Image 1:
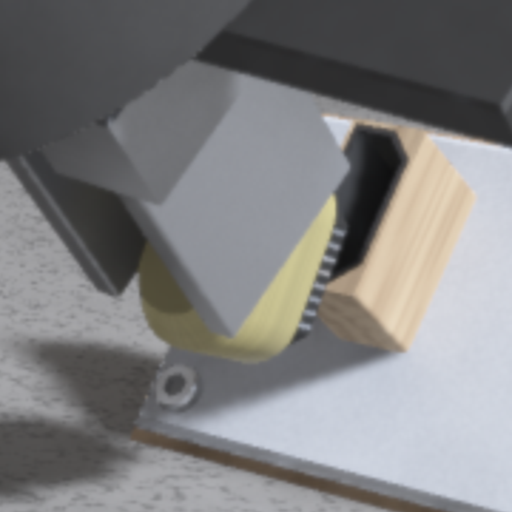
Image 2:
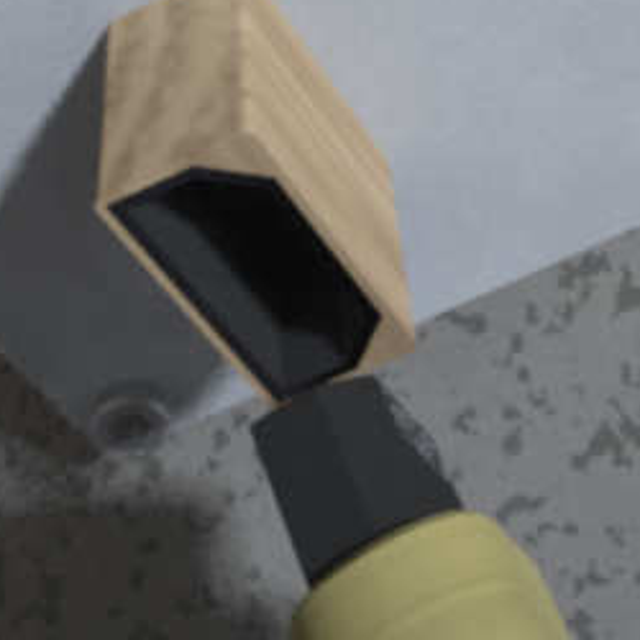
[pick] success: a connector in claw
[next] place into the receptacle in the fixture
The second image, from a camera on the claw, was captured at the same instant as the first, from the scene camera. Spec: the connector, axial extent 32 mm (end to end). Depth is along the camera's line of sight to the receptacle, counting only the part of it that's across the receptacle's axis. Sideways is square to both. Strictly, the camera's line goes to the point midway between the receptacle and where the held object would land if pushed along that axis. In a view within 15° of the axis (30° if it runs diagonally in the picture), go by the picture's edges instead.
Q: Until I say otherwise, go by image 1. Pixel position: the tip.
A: (301, 271)
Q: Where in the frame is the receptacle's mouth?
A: (353, 205)
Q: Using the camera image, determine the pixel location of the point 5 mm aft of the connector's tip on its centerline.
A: (285, 266)
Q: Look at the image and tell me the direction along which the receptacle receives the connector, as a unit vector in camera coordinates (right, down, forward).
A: [0.49, 0.39, 0.78]
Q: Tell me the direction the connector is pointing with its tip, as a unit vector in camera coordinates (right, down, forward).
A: [0.45, 0.04, 0.89]
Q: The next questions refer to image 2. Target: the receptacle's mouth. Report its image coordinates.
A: (263, 279)
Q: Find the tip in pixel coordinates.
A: (351, 436)
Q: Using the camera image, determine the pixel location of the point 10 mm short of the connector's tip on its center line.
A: (419, 598)
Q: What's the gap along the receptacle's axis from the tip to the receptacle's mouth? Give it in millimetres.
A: 4 mm
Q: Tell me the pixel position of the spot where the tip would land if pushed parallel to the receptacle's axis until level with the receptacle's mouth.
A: (346, 379)
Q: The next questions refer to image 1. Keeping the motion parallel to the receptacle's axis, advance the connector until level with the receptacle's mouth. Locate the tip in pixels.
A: (316, 287)
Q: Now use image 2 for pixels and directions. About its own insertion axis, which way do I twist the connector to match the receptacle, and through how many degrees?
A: Counterclockwise, through 5 degrees.
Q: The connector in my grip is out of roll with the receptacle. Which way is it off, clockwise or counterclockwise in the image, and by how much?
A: Clockwise, by 5°.
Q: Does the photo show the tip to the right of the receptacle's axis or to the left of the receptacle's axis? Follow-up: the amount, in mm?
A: 5 mm right
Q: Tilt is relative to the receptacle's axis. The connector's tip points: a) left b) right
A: a
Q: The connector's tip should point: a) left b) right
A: b
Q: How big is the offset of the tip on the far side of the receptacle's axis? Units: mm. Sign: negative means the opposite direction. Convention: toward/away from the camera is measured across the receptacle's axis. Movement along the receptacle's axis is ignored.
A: +10
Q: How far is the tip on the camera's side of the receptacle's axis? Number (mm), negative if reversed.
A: -10
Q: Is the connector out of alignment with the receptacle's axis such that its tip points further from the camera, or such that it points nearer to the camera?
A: Nearer
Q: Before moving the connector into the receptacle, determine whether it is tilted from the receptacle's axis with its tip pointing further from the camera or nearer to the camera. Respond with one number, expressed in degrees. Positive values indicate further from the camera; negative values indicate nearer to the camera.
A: -13
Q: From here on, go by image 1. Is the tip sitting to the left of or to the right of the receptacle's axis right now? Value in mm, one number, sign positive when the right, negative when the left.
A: -10
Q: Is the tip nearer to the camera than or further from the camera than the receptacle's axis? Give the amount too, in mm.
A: 5 mm nearer
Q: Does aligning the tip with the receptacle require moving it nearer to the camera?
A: No
